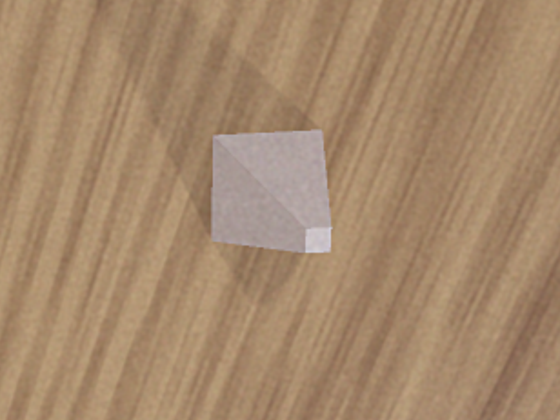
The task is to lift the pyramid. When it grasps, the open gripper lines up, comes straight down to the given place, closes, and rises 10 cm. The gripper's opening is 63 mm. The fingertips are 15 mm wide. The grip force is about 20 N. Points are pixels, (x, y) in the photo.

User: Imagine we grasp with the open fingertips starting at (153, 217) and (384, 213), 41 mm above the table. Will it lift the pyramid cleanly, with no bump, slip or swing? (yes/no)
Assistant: yes
